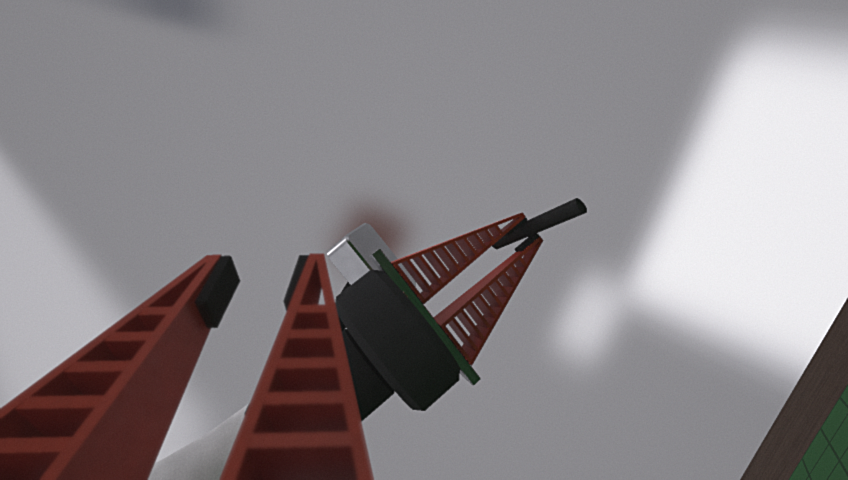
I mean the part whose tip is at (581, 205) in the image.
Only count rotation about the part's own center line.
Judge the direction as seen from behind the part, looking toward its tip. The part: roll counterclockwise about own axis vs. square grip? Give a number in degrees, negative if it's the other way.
-8
